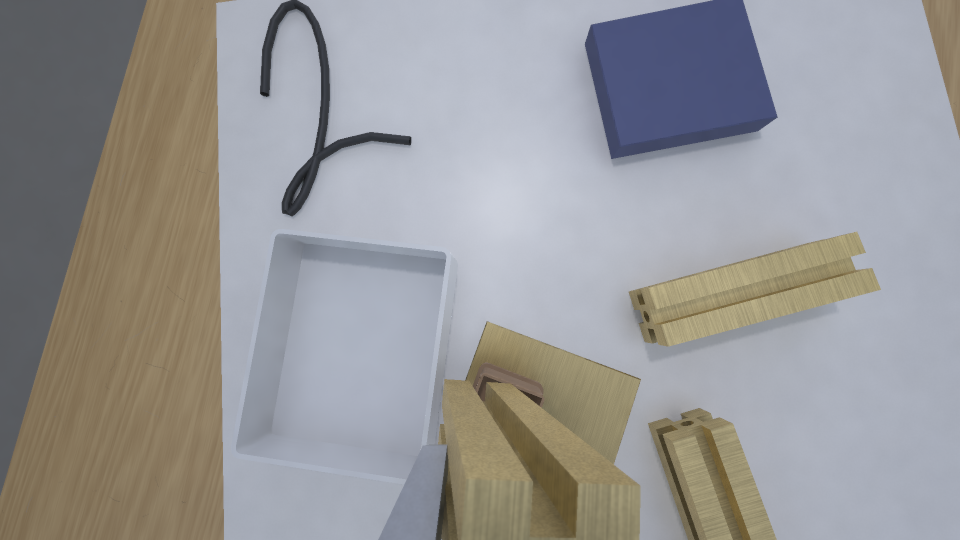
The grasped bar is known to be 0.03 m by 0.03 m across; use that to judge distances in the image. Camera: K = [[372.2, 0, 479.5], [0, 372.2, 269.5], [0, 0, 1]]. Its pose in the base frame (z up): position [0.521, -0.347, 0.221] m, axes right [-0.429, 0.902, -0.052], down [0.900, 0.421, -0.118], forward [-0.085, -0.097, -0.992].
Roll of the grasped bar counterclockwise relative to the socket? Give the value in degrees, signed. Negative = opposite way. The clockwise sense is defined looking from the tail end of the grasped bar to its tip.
15
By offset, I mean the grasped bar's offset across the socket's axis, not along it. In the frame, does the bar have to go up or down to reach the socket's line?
It has to go down in the frame.
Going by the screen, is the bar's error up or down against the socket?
The error is up on the screen.
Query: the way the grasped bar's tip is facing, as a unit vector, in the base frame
[0.09, -0.15, -0.98]
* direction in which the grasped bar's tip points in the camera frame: [-0.13, 0.14, 0.98]
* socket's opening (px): (502, 416)
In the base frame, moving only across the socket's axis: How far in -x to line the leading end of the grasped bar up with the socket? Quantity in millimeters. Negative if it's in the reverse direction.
-0.1
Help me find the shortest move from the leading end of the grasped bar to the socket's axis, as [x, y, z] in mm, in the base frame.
[0.1, 13.4, 0.0]
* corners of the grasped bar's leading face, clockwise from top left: (444, 379), (510, 383), (505, 453), (437, 450)
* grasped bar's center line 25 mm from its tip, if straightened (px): (470, 434)
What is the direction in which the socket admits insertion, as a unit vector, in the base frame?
[0.00, 0.00, -1.00]
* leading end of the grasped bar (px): (474, 416)
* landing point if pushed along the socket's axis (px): (477, 404)
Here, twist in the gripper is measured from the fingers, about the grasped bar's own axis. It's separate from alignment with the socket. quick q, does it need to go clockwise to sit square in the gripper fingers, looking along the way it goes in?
no
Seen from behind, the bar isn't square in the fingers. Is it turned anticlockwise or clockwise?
clockwise
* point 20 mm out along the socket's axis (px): (502, 429)
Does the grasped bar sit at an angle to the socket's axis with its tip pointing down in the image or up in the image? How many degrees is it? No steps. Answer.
1 degree down
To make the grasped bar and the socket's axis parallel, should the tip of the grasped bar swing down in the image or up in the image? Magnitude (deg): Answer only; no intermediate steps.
1 degree up
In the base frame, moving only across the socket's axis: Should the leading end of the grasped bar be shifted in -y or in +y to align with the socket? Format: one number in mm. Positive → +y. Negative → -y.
13.4
